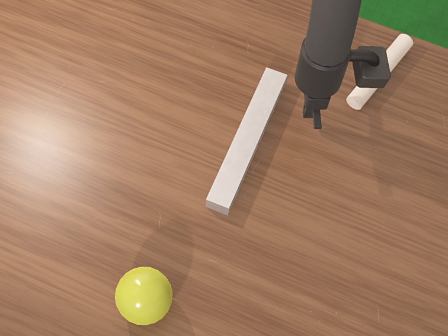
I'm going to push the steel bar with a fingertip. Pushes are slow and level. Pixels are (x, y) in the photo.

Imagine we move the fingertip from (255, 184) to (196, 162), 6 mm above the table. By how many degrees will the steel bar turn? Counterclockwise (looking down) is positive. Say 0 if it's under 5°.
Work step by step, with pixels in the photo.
In the photo, it goes mostly left.
The center of mass is at (247, 138).
The push's line passes below the center of mass.
Pushing left, below the center of mass, turns it clockwise.
Answer: -34
